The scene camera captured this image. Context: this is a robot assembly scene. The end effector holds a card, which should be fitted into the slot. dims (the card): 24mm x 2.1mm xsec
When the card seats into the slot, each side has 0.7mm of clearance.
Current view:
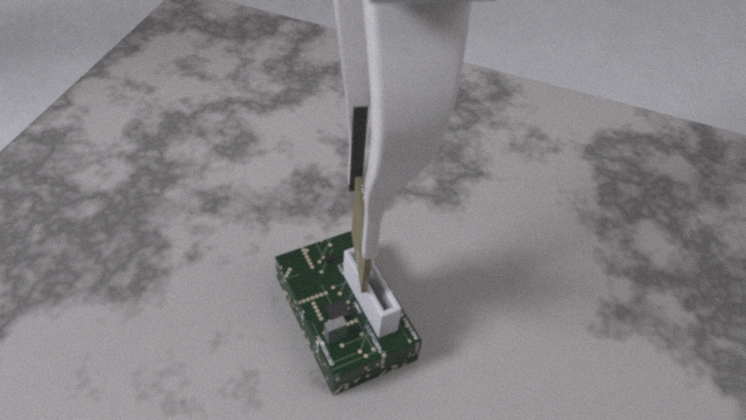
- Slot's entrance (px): (372,278)
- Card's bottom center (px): (359,261)
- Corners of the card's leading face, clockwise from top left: (351,232), (357,232), (367,292), (361,293)
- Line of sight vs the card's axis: 30.4 degrees
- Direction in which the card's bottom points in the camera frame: [-0.07, 0.57, 0.82]
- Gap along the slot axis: 2 mm
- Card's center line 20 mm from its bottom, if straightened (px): (362,224)
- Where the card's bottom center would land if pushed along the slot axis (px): (358,265)
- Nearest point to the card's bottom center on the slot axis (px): (372,274)
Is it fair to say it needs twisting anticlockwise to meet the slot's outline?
Yes
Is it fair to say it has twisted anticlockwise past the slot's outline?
No
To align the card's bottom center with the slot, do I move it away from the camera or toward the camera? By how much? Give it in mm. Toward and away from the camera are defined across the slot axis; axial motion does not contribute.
Toward, 5 mm
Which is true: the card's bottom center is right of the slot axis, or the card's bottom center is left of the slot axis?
Left
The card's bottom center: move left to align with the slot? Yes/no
No
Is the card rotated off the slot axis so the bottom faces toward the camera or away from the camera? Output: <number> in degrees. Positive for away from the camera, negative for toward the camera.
6.0
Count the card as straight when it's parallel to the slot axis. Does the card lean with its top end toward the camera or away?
toward
